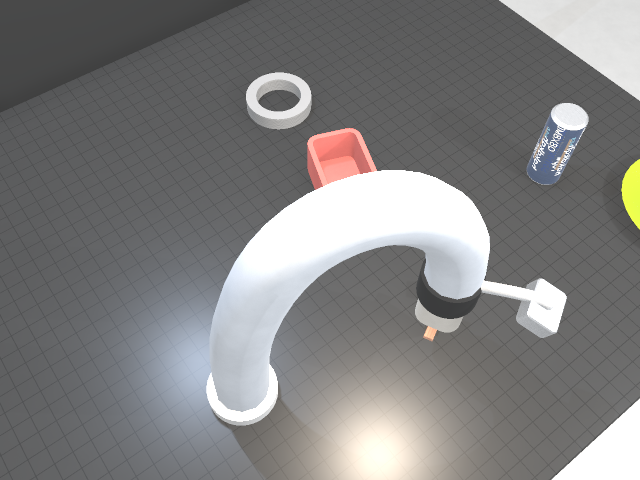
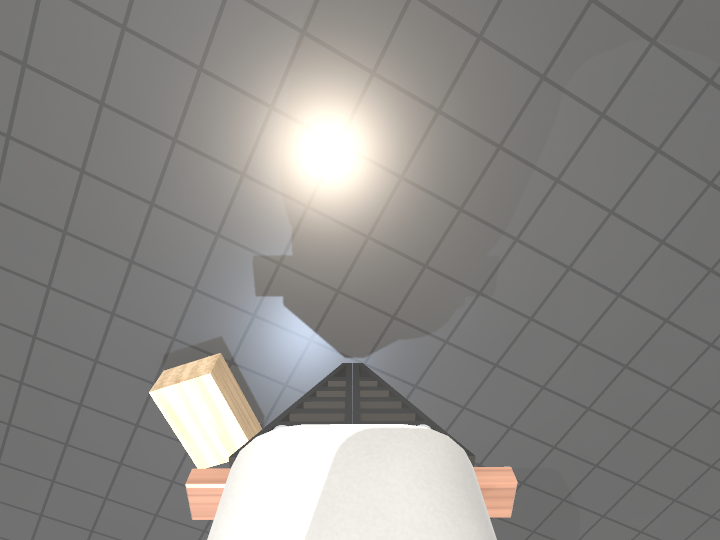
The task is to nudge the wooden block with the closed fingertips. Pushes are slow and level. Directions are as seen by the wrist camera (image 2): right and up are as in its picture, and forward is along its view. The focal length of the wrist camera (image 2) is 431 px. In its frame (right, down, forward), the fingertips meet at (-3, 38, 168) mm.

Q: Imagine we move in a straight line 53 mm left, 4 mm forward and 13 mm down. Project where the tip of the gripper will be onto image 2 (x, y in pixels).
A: (220, 398)

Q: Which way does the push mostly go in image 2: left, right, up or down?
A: left

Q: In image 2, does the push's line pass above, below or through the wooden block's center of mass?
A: Above it

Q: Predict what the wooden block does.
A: It slides, and turns counterclockwise by about 20° (seen from above).
